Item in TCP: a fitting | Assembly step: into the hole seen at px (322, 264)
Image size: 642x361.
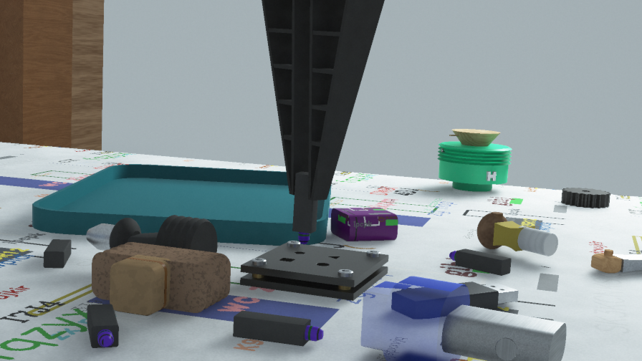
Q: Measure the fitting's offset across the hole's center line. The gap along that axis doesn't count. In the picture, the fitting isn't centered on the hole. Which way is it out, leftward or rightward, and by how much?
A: Leftward, 8.5 mm
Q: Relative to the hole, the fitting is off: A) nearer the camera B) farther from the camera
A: B
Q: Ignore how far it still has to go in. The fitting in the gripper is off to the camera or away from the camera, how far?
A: Away from the camera, 5.0 mm.
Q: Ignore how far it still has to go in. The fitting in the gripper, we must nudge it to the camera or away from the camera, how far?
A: To the camera, 5.0 mm.
